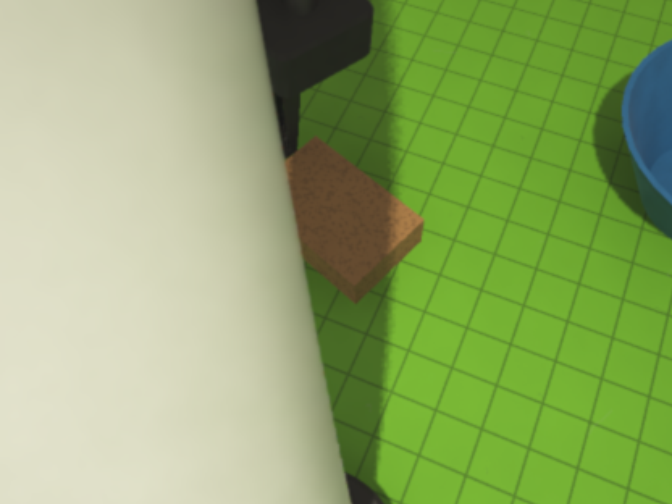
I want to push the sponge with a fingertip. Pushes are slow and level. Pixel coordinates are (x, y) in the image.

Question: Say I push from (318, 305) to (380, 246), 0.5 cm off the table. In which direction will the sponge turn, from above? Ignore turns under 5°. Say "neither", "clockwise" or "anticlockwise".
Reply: anticlockwise
